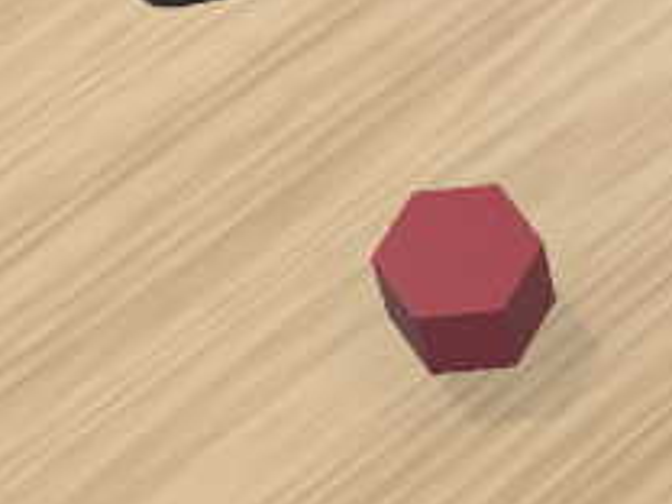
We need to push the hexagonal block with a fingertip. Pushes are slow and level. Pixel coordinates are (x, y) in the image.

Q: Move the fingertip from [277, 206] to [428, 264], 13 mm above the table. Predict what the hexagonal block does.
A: It slides along with almost no turn.
